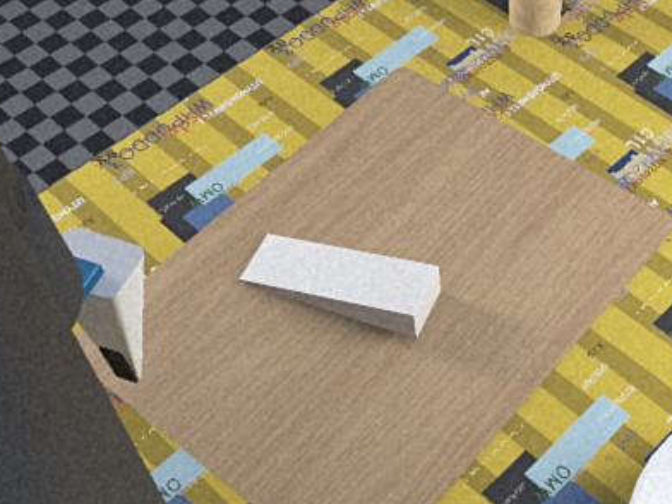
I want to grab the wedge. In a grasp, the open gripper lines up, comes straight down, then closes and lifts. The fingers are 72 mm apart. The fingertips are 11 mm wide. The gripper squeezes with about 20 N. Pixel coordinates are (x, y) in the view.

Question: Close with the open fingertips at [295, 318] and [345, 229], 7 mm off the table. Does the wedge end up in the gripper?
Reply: Yes
